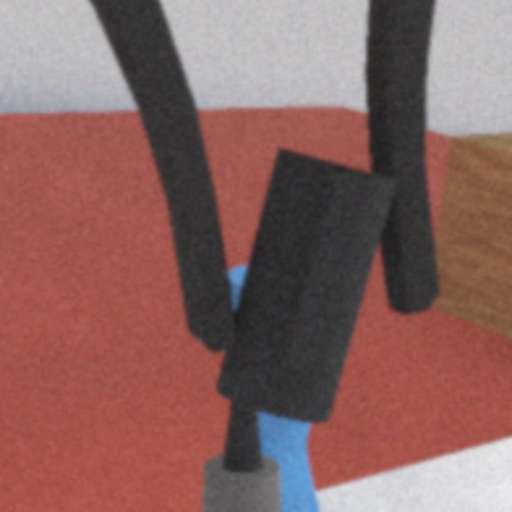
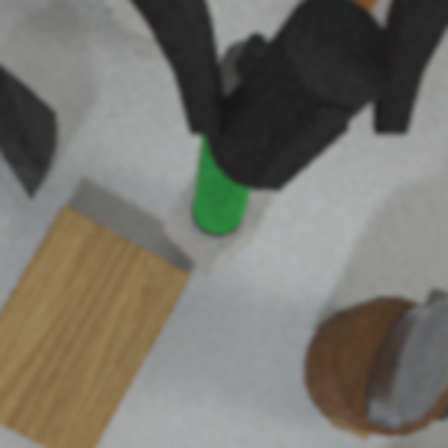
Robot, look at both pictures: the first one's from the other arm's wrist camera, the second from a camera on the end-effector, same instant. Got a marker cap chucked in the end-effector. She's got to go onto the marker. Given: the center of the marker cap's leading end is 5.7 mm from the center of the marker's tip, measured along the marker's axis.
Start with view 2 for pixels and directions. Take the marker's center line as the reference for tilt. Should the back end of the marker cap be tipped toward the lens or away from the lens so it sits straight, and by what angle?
Toward the lens, 8°
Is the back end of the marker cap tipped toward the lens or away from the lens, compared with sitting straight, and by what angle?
Away from the lens, 8°
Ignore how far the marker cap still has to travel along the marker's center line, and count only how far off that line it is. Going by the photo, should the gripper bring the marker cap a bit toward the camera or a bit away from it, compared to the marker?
A bit away from the camera, 19 mm.
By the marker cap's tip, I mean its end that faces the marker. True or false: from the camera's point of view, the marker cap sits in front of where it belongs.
True
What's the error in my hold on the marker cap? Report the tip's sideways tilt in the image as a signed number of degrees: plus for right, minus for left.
-14°
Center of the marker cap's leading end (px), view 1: [272, 405]
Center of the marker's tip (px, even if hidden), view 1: [243, 401]
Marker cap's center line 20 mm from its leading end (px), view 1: [315, 246]
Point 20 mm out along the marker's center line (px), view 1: [246, 256]
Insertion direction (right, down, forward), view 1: [-0.04, 0.94, 0.33]
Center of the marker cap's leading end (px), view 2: [251, 145]
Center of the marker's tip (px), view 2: [256, 42]
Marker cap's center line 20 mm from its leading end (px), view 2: [306, 85]
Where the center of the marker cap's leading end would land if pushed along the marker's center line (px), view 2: [248, 157]
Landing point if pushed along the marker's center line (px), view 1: [270, 449]
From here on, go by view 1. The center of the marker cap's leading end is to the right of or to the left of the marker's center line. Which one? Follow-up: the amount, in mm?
4 mm right
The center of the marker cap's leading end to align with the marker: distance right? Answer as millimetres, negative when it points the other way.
-4
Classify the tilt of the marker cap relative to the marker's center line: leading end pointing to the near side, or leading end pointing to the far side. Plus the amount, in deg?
8° to the near side
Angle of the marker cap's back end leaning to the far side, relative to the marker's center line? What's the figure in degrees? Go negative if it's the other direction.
8
